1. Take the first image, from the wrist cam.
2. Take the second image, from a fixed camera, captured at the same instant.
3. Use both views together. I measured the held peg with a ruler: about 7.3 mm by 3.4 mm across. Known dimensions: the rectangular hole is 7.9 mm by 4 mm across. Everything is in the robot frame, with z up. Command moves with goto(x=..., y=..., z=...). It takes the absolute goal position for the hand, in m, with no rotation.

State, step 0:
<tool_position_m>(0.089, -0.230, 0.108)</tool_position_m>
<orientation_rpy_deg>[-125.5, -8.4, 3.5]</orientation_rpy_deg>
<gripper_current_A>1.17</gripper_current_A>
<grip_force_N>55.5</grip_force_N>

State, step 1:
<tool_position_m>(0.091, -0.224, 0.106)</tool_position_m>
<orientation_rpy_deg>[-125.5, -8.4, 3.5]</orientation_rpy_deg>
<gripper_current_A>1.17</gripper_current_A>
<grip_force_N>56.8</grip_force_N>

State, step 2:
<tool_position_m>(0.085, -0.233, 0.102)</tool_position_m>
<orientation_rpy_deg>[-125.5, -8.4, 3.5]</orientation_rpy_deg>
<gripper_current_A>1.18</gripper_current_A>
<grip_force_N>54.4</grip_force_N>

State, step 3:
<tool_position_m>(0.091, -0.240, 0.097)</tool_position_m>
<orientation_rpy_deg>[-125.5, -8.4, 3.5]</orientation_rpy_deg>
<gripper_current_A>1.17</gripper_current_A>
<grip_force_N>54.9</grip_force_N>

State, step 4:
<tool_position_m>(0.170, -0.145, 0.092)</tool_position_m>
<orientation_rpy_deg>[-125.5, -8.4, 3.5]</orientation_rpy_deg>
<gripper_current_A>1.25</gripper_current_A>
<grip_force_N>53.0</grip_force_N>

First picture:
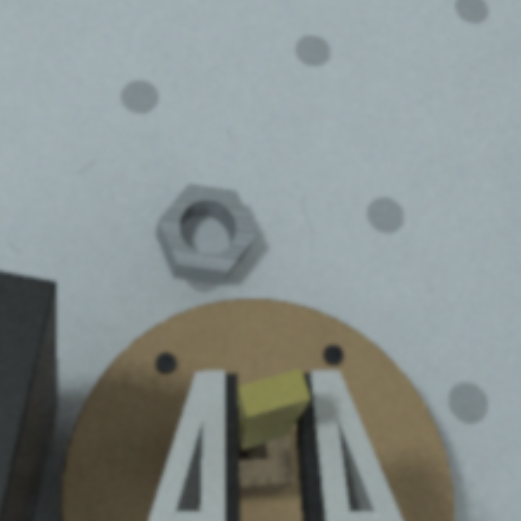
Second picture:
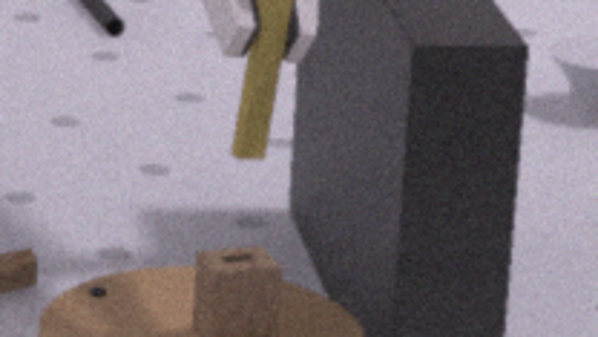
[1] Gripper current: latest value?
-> 1.25 A
